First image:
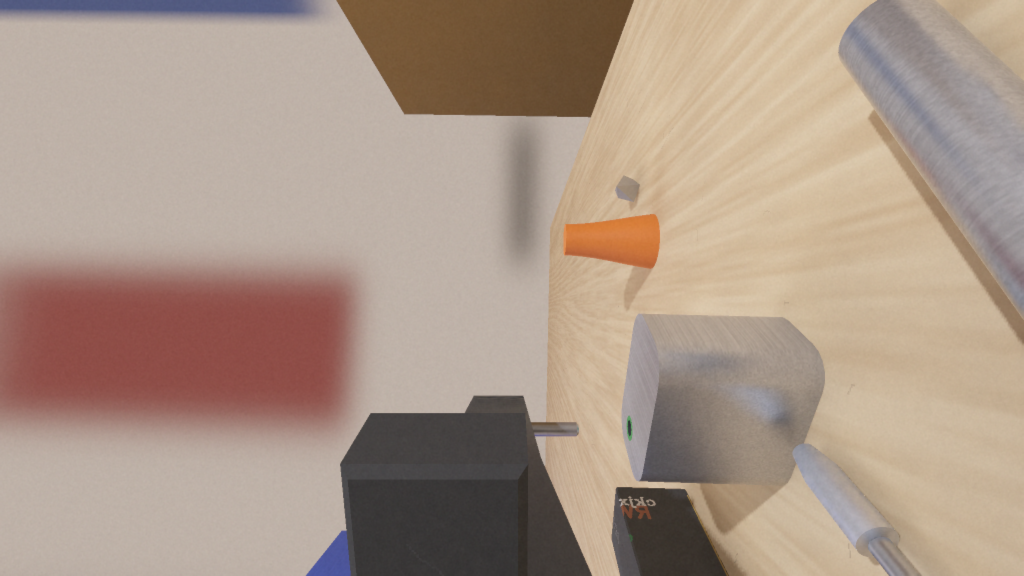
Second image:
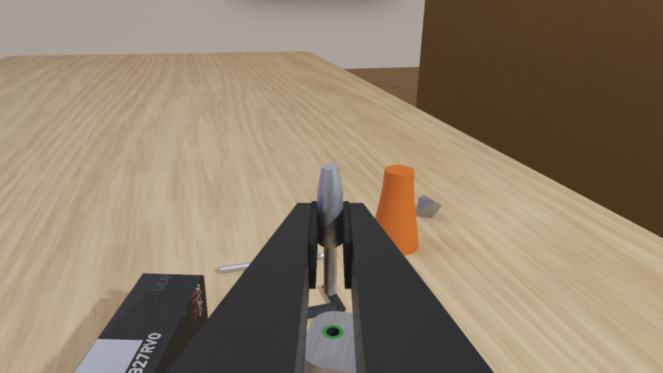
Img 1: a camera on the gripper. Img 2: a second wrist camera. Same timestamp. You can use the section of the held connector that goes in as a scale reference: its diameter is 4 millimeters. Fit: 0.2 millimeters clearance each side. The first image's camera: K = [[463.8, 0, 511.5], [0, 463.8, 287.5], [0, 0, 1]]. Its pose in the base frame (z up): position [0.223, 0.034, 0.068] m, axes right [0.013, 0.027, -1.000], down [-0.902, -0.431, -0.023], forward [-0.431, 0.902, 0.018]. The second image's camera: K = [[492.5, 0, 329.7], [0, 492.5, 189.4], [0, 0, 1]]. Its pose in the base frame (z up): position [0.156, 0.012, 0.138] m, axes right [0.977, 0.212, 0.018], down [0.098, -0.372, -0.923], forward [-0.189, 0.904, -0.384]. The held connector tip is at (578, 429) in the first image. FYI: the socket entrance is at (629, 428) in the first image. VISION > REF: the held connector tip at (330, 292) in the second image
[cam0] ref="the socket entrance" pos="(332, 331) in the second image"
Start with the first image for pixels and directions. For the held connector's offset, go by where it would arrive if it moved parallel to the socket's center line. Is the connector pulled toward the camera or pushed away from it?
pushed
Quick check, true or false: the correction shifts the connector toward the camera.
True
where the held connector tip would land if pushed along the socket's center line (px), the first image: (628, 430)
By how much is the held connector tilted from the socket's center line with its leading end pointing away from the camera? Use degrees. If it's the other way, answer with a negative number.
1
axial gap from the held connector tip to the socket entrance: 14 mm
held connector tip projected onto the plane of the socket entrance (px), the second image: (329, 330)
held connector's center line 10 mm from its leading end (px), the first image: (542, 429)
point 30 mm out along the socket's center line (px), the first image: (522, 425)
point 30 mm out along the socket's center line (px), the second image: (334, 248)
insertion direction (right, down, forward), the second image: [-0.02, 0.92, 0.38]
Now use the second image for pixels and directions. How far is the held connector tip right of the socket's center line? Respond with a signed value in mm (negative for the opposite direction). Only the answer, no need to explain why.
-1
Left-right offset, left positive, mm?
1 mm
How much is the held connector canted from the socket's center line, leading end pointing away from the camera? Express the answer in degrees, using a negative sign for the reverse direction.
1
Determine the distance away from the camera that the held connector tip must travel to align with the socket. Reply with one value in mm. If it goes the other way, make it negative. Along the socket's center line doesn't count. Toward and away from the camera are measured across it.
-1
